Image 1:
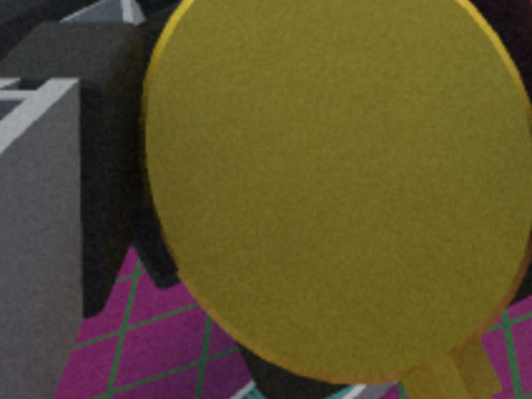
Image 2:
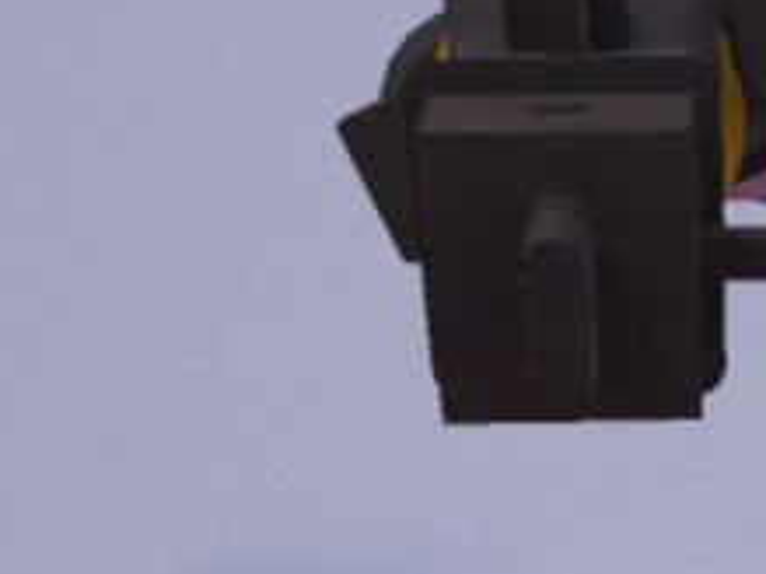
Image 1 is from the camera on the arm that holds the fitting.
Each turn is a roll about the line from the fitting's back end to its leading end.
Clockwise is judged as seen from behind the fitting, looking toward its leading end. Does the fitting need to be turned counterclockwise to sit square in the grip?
No
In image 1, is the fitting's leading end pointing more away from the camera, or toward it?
Away
